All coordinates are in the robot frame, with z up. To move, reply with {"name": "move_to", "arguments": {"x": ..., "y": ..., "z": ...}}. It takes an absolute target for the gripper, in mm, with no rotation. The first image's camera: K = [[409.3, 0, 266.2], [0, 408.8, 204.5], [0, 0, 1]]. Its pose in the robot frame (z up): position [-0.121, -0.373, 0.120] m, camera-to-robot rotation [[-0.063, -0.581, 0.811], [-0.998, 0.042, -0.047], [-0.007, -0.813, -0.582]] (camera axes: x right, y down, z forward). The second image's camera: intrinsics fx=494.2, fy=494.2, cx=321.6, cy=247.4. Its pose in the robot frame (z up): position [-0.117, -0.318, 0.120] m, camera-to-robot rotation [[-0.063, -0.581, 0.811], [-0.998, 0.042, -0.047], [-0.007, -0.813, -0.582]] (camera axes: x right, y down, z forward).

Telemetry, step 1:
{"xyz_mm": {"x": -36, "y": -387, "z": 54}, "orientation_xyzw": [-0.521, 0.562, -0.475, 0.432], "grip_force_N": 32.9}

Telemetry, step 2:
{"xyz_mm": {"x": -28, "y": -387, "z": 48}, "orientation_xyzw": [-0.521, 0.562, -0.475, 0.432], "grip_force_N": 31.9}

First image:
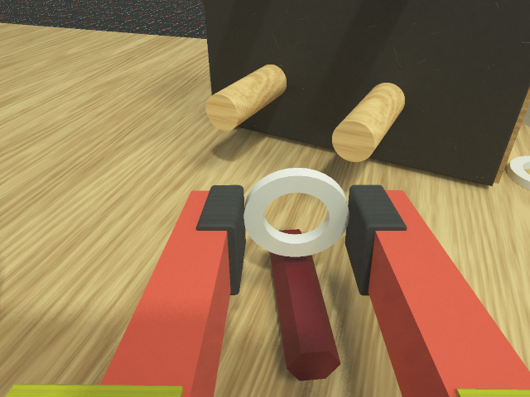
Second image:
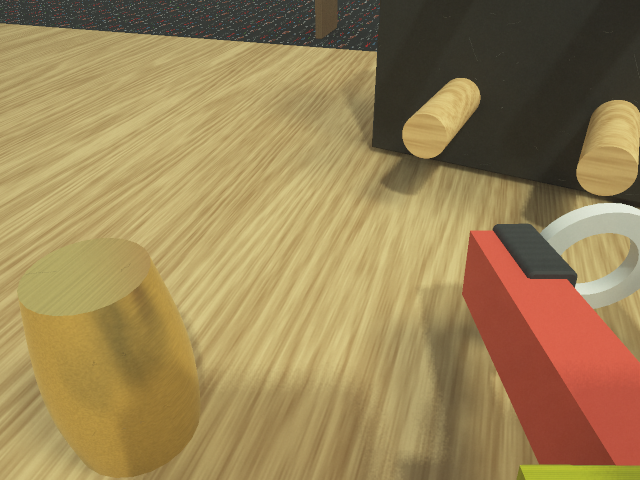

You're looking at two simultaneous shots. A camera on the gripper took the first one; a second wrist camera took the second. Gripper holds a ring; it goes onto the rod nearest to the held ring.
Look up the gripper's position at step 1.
{"x": -36, "y": -387, "z": 54}
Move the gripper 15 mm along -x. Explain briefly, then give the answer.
Now at {"x": -28, "y": -387, "z": 48}
Move by {"x": -15, "y": 0, "z": 0}
x: -28 - 15 = -43
y: -387 + 0 = -387
z: 48 + 0 = 48
So: {"name": "move_to", "arguments": {"x": -43, "y": -387, "z": 48}}
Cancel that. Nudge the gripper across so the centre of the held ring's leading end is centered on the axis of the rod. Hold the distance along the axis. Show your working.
Now at {"x": -28, "y": -387, "z": 48}
Move by {"x": 0, "y": -1, "z": 1}
x: -28 + 0 = -28
y: -387 - 1 = -388
z: 48 + 1 = 49
So: {"name": "move_to", "arguments": {"x": -28, "y": -388, "z": 49}}
